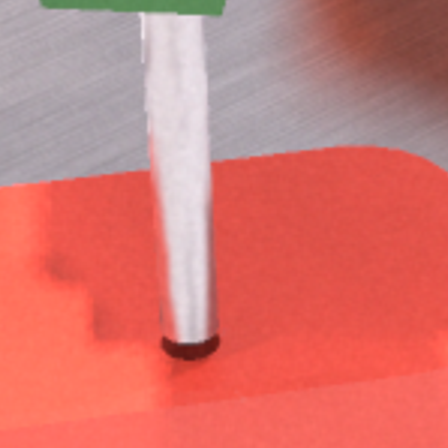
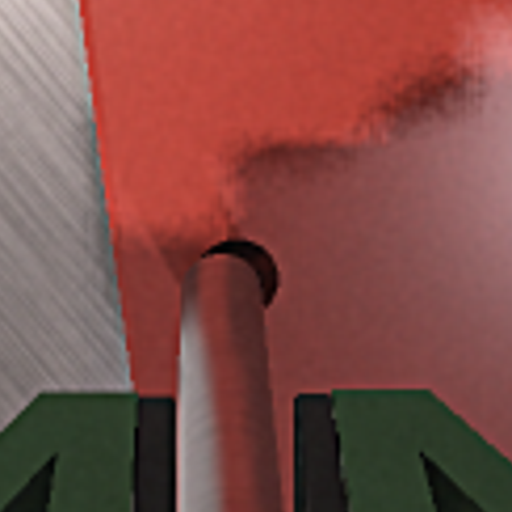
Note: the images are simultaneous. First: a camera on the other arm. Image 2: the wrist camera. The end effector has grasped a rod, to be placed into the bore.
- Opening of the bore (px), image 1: (190, 342)
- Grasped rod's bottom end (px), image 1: (190, 333)
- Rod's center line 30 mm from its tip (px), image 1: (173, 40)
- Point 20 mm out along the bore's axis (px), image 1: (179, 159)
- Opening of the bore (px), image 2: (237, 279)
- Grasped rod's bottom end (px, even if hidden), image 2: (220, 289)
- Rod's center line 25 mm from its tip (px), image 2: (229, 472)
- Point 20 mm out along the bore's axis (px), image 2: (228, 413)
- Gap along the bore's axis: 1.8 mm
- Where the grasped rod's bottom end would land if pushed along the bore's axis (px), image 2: (221, 279)
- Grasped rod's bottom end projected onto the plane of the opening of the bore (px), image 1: (191, 348)

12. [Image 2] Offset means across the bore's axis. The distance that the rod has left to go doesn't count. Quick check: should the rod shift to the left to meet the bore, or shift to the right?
It should shift to the right.

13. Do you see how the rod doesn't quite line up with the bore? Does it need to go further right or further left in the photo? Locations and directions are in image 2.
It needs to go further right.

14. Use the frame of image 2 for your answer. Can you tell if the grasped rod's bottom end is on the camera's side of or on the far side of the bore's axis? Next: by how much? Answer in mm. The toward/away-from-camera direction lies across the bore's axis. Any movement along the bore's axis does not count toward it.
Far side, 0.1 mm

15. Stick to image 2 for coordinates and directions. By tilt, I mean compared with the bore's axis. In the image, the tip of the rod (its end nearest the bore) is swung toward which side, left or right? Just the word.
left

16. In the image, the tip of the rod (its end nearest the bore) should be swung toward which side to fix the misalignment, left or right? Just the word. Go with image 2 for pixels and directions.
right
